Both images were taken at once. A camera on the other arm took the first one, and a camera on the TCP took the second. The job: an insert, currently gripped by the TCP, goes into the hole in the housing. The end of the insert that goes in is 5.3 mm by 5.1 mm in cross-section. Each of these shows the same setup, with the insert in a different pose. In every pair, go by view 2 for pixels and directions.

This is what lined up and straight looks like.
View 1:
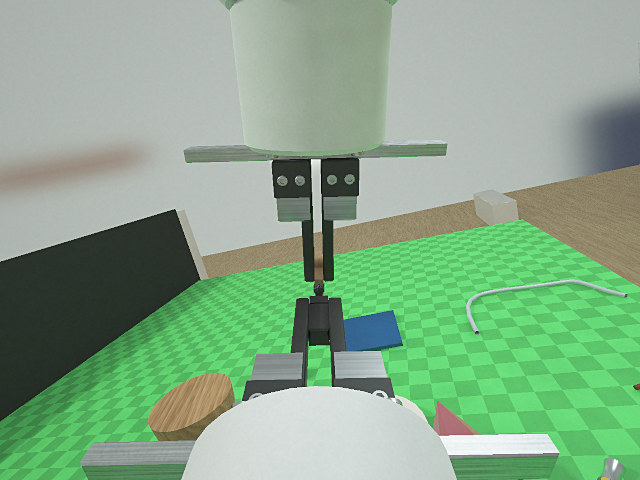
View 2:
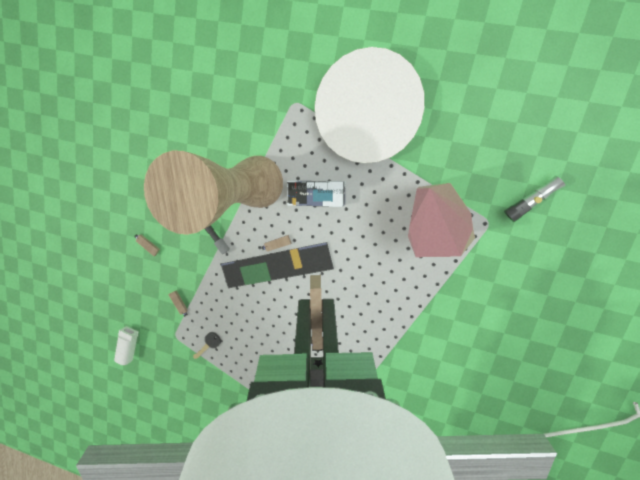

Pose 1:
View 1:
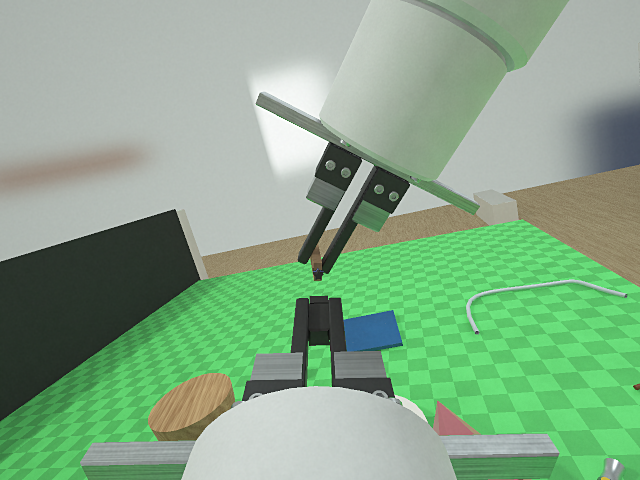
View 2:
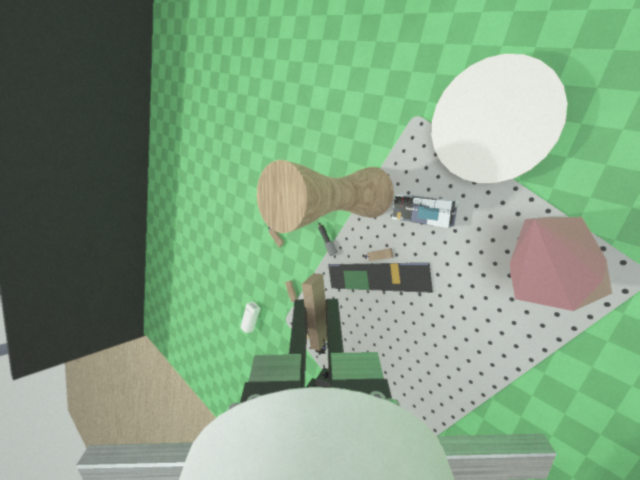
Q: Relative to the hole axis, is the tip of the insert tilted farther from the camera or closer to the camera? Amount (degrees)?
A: Closer, 4.8°
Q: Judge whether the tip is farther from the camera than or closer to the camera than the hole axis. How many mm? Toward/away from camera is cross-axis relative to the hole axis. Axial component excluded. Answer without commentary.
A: Closer, 4 mm
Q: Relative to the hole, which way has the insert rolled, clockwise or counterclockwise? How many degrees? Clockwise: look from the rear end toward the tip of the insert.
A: Counterclockwise, 1.5°
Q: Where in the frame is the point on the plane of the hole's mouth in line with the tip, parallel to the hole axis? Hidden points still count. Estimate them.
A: (322, 381)
